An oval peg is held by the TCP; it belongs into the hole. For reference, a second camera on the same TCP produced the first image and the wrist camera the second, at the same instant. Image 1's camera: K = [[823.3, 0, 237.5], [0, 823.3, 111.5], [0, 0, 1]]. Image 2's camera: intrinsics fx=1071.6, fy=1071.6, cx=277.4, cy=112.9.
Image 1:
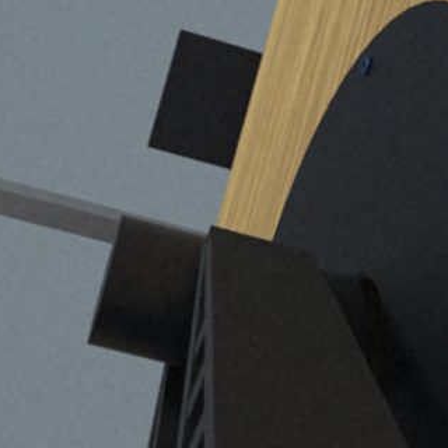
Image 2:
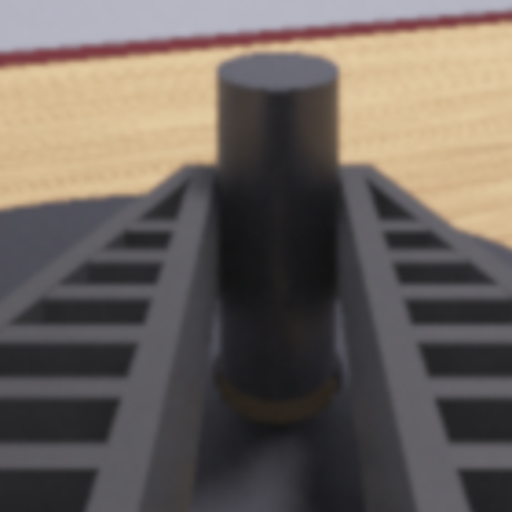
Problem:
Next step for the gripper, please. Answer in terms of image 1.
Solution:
It's lined up and straight, so push it straight in.
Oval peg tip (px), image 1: (346, 337)
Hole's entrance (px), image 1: (358, 340)
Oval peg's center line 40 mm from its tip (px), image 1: (120, 279)
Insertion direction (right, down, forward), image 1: [0.95, 0.27, 0.13]
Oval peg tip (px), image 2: (277, 355)
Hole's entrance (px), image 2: (278, 369)
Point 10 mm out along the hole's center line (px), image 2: (278, 305)
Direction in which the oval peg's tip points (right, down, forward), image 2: [0.00, 0.97, 0.23]
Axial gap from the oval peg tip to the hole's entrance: 2 mm
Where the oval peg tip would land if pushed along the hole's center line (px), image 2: (277, 369)
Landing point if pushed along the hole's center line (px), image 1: (358, 340)
